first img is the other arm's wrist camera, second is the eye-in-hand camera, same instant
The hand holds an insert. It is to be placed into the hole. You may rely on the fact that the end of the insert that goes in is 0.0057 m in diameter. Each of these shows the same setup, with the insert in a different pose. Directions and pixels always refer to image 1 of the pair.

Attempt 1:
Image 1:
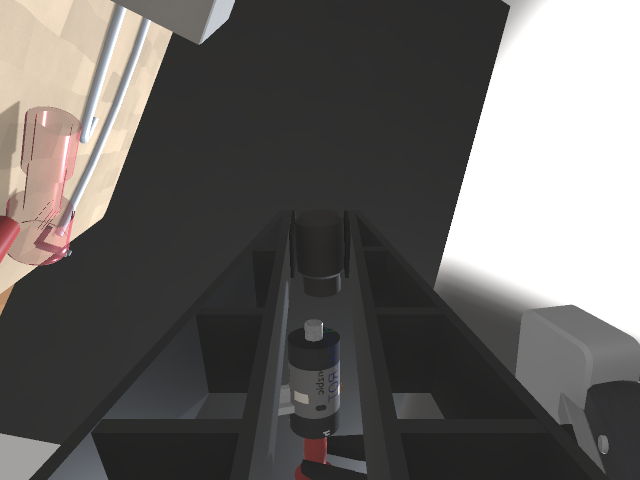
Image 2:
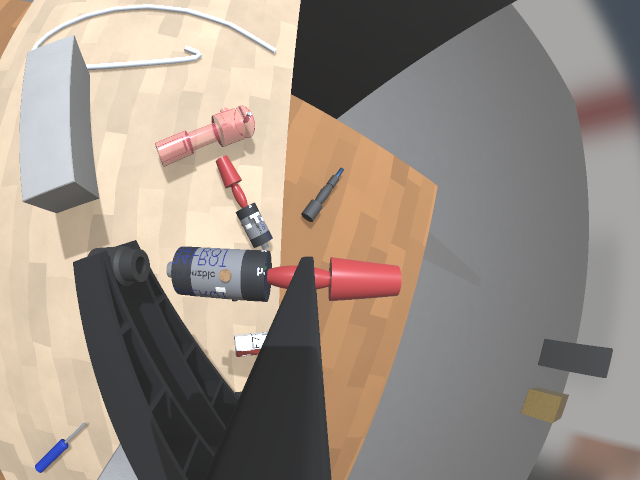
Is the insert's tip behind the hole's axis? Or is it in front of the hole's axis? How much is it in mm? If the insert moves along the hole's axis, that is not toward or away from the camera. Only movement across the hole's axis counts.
2 mm in front
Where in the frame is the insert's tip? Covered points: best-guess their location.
(313, 322)
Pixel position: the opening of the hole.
(321, 289)

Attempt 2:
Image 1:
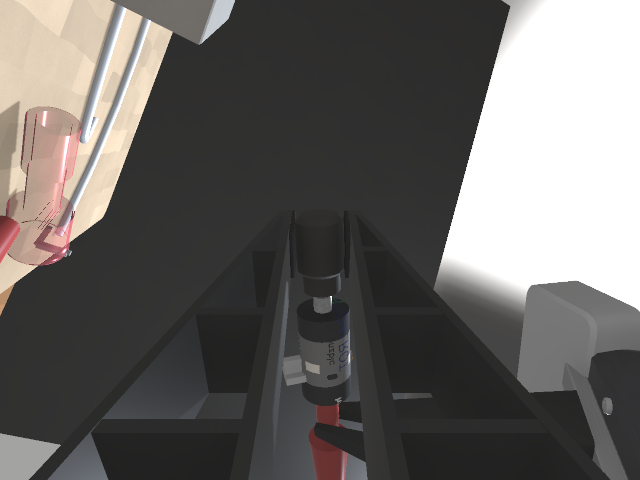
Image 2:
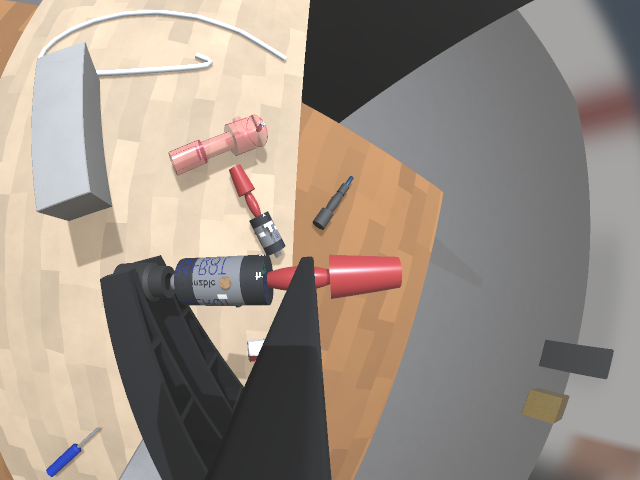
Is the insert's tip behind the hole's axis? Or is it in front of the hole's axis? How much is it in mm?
0 mm
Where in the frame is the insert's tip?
(322, 294)
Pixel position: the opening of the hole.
(321, 289)

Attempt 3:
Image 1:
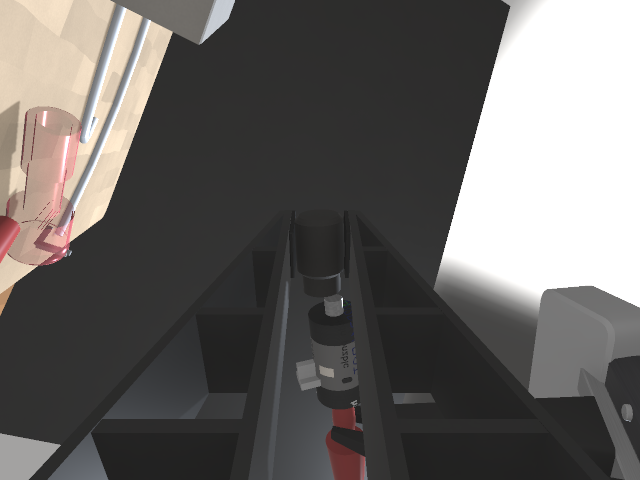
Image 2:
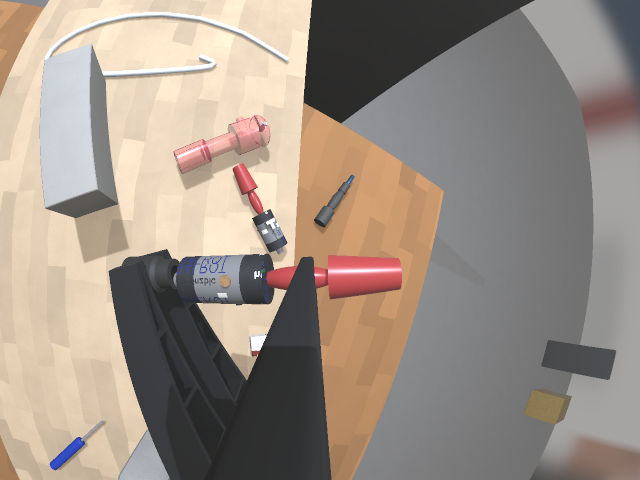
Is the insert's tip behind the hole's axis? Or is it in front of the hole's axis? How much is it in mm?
1 mm in front
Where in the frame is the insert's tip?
(333, 298)
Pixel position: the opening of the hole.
(321, 289)

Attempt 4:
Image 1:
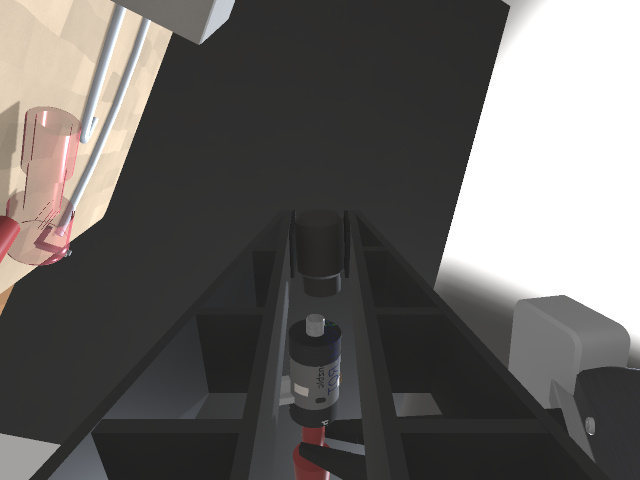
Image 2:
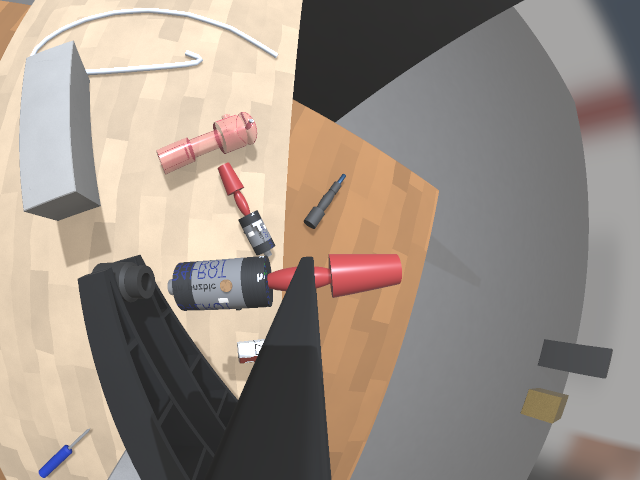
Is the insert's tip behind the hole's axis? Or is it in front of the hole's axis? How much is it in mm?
3 mm in front
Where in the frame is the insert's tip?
(315, 318)
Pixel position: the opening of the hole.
(321, 289)

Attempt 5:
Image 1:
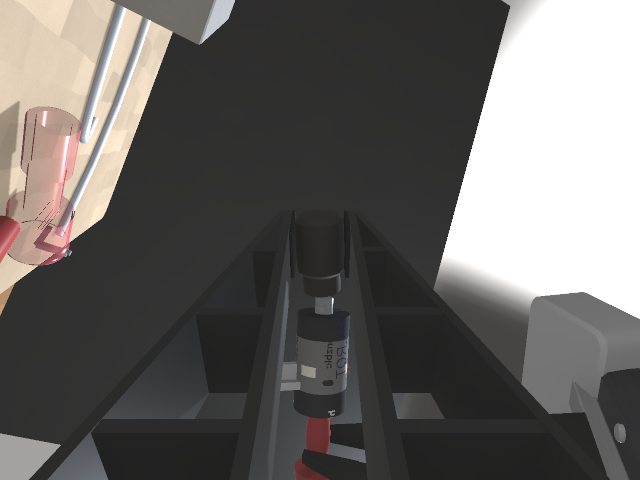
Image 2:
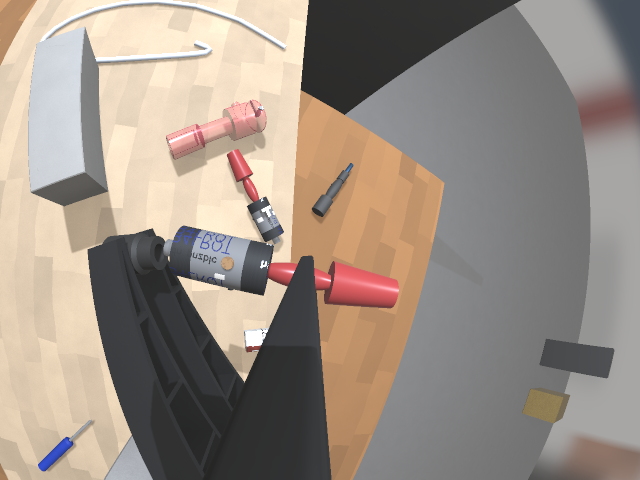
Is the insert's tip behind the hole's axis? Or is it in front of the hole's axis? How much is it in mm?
2 mm behind
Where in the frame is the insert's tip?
(324, 297)
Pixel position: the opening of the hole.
(321, 289)

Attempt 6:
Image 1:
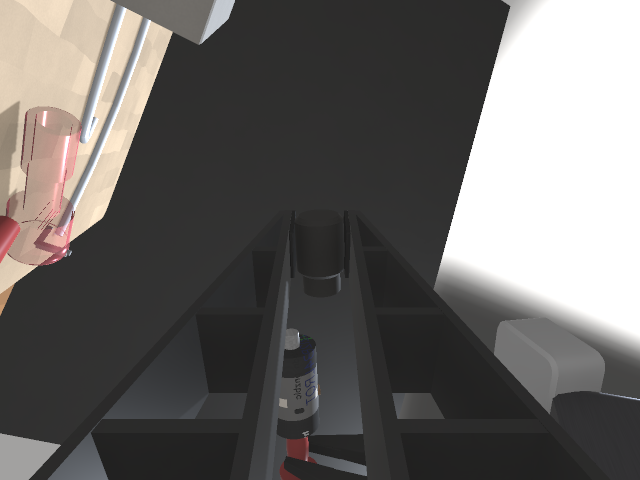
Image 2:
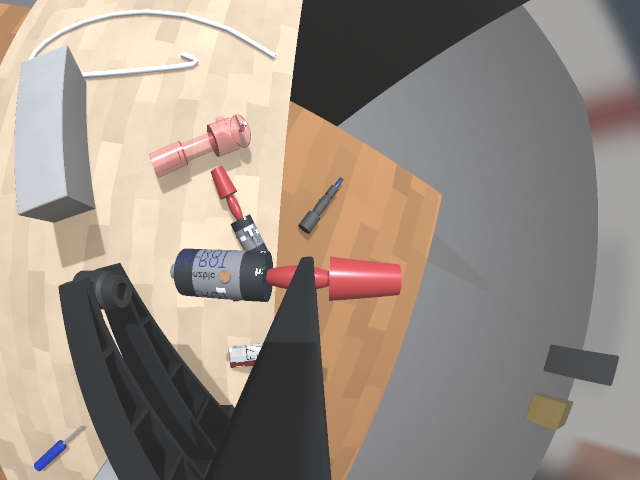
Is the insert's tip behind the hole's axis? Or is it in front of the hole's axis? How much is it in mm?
5 mm behind
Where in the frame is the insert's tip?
(290, 332)
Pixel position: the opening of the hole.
(321, 289)
